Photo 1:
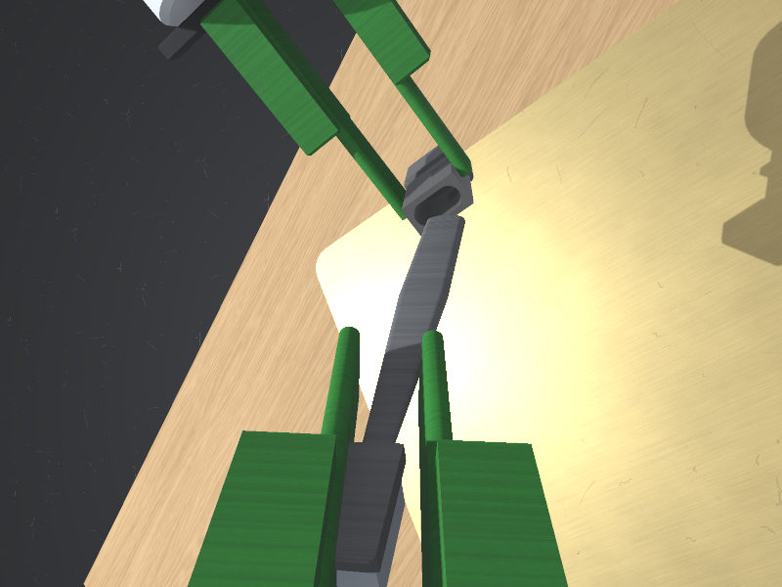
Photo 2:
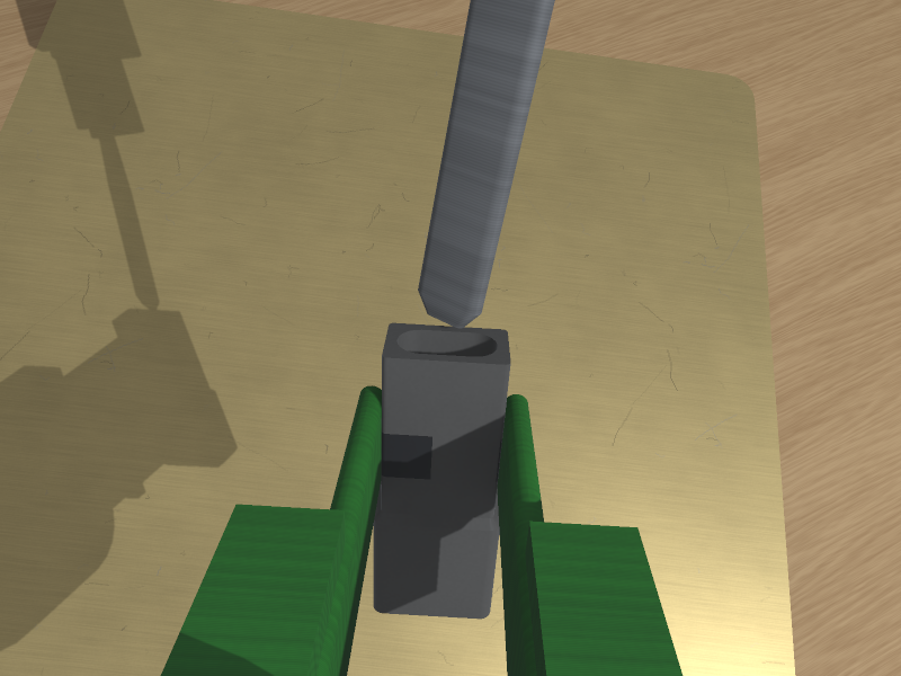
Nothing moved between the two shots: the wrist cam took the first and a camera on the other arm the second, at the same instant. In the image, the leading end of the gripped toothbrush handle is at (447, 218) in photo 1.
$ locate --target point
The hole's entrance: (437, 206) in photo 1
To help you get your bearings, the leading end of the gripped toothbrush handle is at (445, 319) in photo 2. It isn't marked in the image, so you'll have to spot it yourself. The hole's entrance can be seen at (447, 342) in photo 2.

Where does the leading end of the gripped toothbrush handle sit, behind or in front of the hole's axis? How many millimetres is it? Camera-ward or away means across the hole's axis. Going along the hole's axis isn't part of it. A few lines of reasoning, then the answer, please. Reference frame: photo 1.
Photo 1: leading end at (447, 218), hole at (437, 206)
Photo 2: leading end at (445, 319), hole at (447, 342)
Let g be the gap along the axis, d the offset away from photo 1's camera, and s the offset to the right in photo 1
s ≈ 3.6 mm
In photo 1 it looks 4.1 mm out along the axis: 0.28 g + 0.96 d - 0.03 s = 4.1
In photo 2 it looks 4.5 mm out along the axis: 0.88 g + 0.39 d + 0.29 s = 4.5
Solving: g = 2.3 mm, d = 3.7 mm
Answer: 3.7 mm behind
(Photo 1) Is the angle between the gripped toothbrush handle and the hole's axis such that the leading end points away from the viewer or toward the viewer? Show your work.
If it were straight, the gripped toothbrush handle would be seen about 17° from end-on
It's seen about 22° from end-on
Its back end leans 22 - 17 = 5° away from the viewer, so its leading end points toward the viewer
Answer: Toward
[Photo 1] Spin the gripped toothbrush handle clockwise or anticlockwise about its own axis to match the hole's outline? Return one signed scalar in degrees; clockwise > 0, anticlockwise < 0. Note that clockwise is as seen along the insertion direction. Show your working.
Across its leading end, its midline runs from (435, 218) to (458, 217)
Matched to the hole, that would run from (437, 224) to (456, 212)
So it's rolled about 31° clockwise
Answer: -31
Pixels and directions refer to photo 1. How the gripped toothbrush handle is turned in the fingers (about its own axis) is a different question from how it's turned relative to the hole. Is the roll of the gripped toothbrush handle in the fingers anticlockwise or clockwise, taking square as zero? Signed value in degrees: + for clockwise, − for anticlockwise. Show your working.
Across its leading end, its midline runs from (435, 218) to (458, 217)
Square in the fingers, that would run from (435, 217) to (458, 219)
So it's rolled about 10° anticlockwise
Answer: -10
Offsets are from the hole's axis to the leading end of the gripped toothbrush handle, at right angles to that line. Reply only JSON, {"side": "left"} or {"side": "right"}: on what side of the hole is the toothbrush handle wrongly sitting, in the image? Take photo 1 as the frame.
{"side": "right"}
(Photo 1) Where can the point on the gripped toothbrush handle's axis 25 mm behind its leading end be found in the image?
(438, 246)
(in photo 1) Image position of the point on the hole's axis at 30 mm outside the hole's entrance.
(436, 233)
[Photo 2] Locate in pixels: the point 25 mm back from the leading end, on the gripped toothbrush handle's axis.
(471, 193)
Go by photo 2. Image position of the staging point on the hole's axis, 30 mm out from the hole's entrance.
(456, 183)
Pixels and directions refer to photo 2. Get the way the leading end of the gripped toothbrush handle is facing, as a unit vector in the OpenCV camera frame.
[-0.18, 0.86, 0.48]
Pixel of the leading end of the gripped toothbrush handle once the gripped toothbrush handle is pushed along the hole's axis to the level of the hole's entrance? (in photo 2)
(444, 329)
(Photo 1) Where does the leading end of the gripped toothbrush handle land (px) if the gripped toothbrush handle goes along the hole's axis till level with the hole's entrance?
(447, 216)
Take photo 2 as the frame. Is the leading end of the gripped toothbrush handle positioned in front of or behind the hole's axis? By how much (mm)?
5.1 mm behind
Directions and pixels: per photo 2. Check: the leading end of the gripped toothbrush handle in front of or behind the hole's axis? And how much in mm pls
5.1 mm behind
